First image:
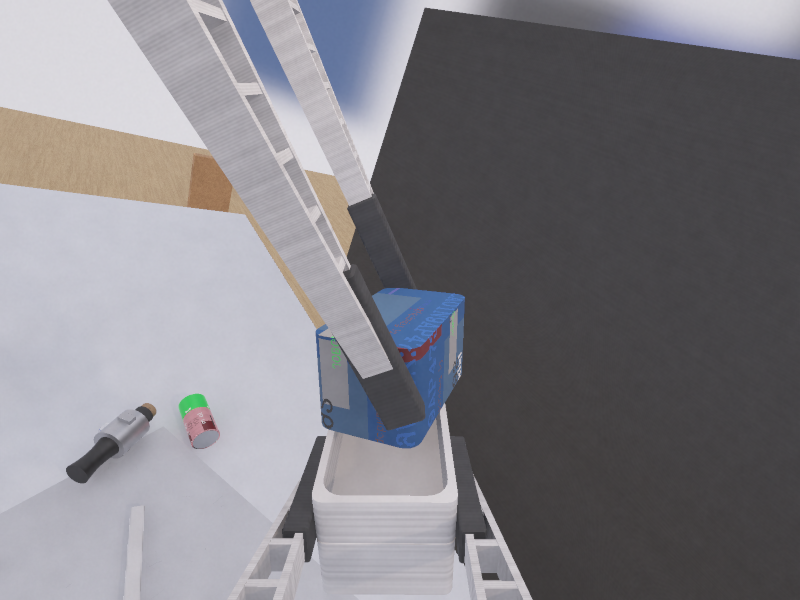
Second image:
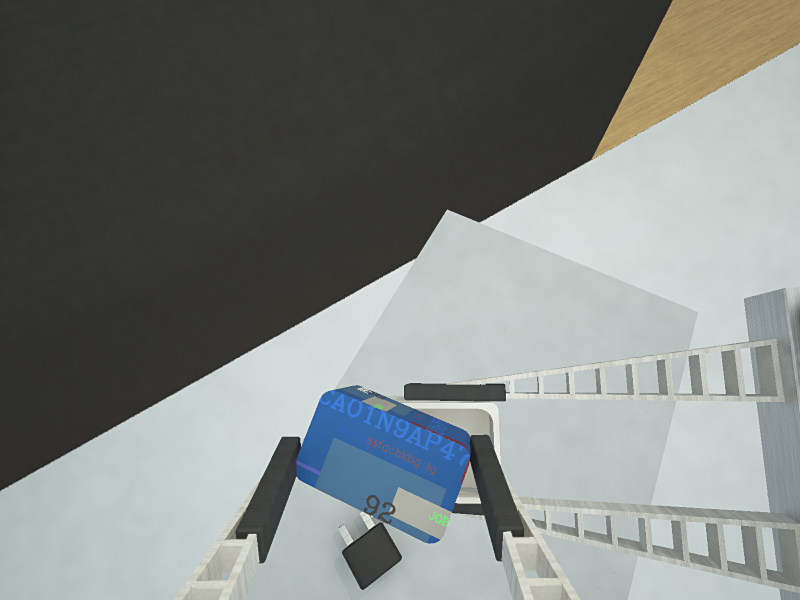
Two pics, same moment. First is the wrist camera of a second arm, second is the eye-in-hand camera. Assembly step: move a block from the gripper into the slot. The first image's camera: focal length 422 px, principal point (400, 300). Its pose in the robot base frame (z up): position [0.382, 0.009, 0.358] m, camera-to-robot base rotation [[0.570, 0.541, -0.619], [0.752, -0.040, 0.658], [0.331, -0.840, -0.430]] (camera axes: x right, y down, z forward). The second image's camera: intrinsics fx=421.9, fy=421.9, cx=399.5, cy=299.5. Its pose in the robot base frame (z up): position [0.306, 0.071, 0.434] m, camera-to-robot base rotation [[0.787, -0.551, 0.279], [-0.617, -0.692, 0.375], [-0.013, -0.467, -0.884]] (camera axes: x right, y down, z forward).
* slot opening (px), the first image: (388, 425)
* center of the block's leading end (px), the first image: (399, 394)
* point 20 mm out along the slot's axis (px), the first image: (387, 365)
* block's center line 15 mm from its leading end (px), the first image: (398, 349)
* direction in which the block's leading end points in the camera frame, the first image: [0.01, 0.96, 0.30]
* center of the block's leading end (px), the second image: (396, 445)
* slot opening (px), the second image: (424, 452)
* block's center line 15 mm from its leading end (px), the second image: (387, 454)
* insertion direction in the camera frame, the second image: [0.09, 0.14, 0.99]
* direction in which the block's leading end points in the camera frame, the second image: [0.18, 0.14, 0.97]
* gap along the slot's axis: 3.8 mm
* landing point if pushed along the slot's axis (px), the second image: (397, 443)
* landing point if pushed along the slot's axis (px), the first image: (399, 404)
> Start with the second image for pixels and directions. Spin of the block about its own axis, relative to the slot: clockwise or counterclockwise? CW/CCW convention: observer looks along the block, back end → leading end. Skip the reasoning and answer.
clockwise
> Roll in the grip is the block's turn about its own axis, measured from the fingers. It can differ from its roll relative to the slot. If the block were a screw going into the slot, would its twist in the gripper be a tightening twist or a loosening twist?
It would be a tightening twist of 22 degrees.
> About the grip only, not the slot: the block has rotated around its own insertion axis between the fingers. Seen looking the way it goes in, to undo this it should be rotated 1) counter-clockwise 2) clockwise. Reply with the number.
1
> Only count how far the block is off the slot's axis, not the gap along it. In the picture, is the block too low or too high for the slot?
It's too high in the picture.
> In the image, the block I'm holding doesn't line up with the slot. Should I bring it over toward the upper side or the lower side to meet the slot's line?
lower
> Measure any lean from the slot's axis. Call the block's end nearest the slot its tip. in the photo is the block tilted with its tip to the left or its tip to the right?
right
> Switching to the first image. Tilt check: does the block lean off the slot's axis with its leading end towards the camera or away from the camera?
towards
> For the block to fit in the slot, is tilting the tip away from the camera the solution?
Yes
